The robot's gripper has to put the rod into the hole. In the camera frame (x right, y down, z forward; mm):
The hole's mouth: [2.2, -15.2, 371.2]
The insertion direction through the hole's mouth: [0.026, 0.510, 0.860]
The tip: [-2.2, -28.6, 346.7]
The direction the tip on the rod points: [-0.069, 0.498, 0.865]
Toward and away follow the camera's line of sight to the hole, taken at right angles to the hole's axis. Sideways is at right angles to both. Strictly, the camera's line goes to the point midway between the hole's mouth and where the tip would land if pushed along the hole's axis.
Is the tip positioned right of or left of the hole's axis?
Left

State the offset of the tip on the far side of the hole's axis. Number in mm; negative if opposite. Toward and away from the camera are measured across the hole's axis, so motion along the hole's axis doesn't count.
-1

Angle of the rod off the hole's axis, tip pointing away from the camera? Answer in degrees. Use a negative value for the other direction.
1

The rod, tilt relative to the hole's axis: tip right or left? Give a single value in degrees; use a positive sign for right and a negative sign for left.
-5
